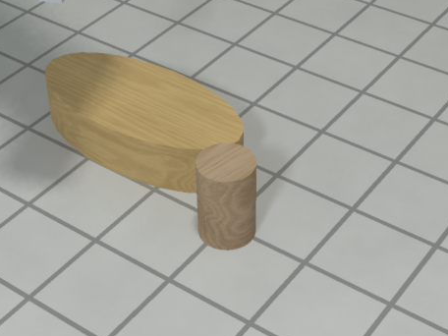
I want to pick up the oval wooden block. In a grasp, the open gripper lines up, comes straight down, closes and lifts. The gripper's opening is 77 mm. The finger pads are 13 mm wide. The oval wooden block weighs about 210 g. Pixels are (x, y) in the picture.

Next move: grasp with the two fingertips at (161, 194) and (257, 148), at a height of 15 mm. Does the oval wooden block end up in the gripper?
No.
